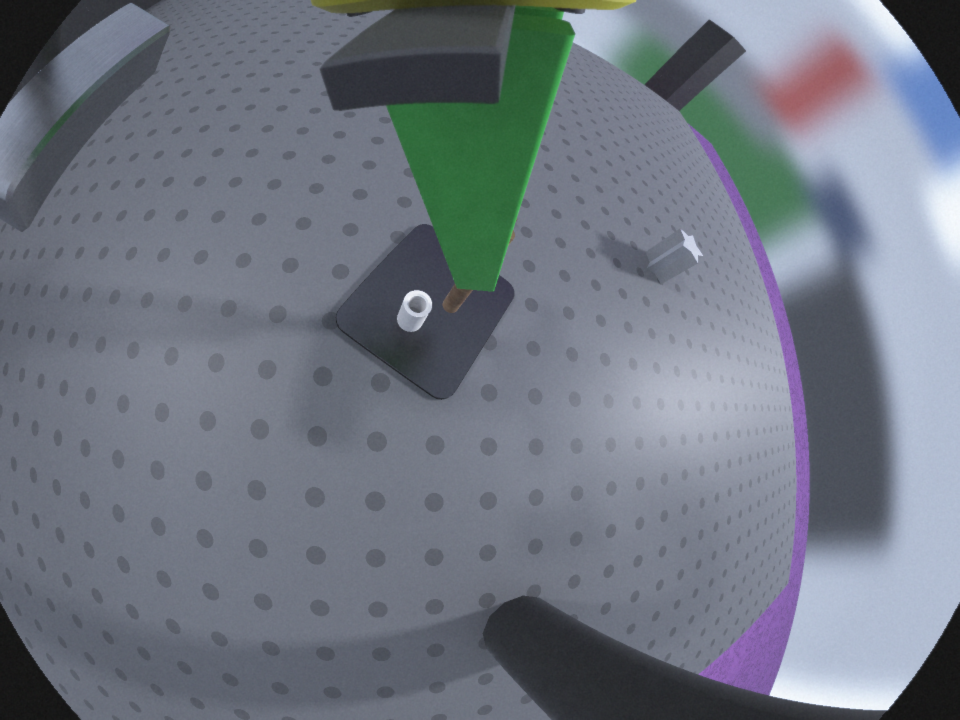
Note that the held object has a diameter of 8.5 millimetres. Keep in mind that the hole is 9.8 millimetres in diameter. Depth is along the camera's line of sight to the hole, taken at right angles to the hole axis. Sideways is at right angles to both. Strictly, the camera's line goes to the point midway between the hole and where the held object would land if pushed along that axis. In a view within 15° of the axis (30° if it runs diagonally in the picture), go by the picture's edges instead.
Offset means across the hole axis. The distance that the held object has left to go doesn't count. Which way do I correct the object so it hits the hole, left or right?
left
